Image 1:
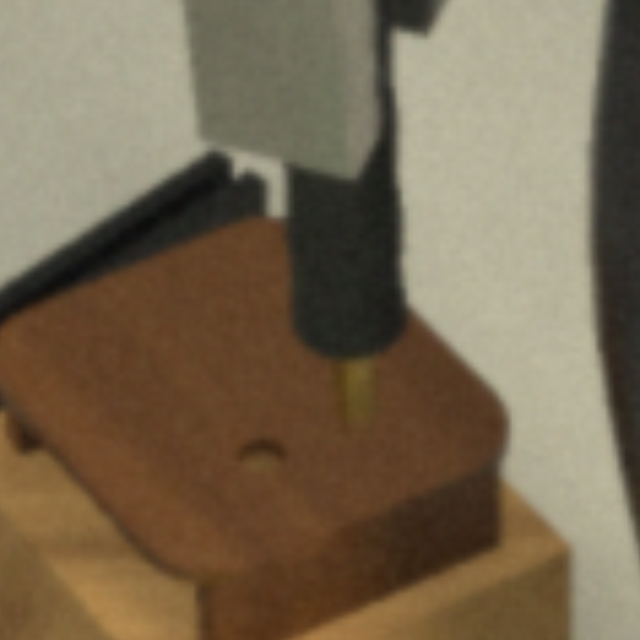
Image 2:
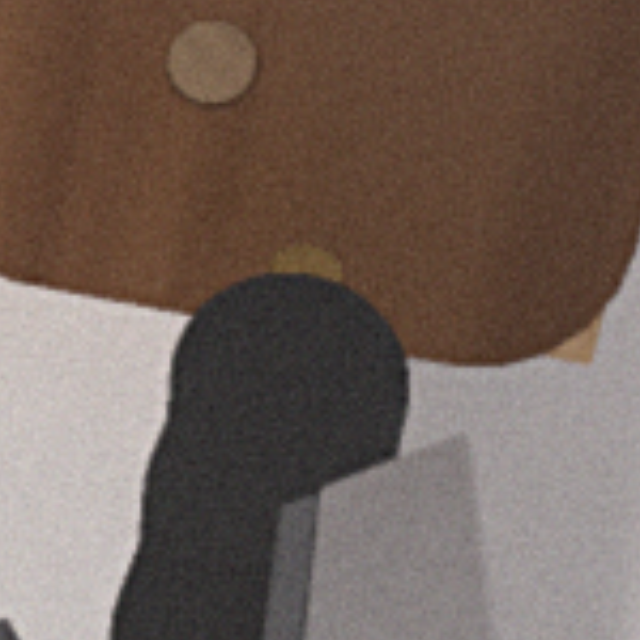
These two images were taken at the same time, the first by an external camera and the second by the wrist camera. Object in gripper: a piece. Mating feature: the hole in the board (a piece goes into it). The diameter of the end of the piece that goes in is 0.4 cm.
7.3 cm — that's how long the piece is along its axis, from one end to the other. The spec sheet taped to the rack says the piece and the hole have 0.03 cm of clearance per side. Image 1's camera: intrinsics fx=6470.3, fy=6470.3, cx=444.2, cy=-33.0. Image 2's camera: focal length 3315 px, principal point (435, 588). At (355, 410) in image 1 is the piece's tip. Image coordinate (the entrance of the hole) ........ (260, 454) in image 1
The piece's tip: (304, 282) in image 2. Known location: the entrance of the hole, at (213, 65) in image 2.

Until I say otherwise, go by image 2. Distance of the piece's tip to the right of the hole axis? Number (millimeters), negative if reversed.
3.9

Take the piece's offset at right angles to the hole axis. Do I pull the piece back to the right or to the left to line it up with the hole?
left

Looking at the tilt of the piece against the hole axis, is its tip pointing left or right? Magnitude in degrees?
7 degrees right

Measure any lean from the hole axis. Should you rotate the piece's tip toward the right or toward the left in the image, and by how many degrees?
Toward the left, 7°

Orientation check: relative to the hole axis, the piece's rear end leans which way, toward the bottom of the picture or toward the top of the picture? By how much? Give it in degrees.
5 degrees down

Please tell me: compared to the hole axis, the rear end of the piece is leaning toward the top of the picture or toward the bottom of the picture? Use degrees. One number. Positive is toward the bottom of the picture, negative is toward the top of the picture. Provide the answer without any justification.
5

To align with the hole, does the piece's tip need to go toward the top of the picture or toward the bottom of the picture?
Up

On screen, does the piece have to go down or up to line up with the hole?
Up
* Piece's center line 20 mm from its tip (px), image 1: (346, 269)
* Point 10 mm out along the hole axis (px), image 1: (257, 375)
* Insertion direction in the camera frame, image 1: [0.02, 0.79, 0.61]
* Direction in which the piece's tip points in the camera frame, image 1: [0.03, 0.69, 0.72]
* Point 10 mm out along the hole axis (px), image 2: (221, 107)
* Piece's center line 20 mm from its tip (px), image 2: (281, 442)
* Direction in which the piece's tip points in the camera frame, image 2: [0.01, -0.43, 0.90]
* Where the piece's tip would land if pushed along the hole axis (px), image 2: (293, 239)
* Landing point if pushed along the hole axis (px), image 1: (357, 479)
